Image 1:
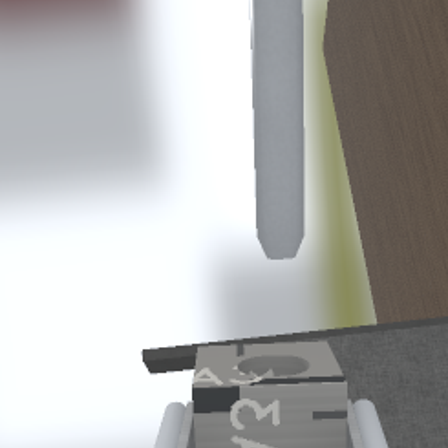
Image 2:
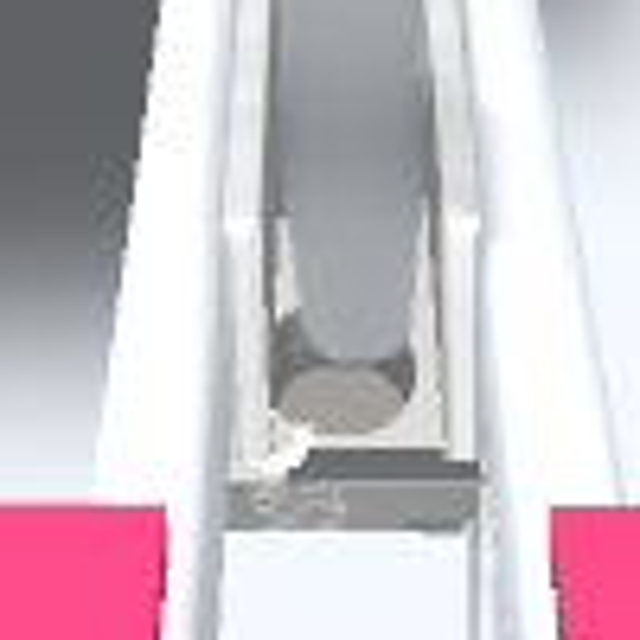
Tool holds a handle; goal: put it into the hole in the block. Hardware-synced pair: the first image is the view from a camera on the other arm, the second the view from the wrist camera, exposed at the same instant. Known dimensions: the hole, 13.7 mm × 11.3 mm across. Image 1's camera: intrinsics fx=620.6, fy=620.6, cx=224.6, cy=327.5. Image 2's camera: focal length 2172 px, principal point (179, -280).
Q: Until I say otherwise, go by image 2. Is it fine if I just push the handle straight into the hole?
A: Yes. It's lined up and straight, so guide it straight in.
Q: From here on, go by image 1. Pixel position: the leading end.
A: (281, 257)
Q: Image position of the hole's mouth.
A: (273, 365)
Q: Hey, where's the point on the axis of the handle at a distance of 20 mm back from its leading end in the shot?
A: (278, 140)
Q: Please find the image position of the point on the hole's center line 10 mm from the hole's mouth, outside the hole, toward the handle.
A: (272, 314)
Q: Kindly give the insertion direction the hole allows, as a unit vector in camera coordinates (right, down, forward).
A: [0.05, 0.96, 0.29]
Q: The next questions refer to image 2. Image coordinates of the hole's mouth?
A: (337, 368)
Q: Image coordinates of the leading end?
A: (357, 328)
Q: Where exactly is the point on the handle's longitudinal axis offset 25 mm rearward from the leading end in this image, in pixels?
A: (355, 265)
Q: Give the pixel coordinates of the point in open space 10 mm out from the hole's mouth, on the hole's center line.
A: (336, 349)
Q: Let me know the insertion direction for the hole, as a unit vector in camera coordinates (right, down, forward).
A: [0.08, 0.43, 0.90]
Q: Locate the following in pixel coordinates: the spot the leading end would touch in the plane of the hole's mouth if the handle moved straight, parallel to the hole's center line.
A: (358, 370)
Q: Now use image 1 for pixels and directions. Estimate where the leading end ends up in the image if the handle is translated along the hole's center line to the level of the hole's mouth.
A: (283, 365)
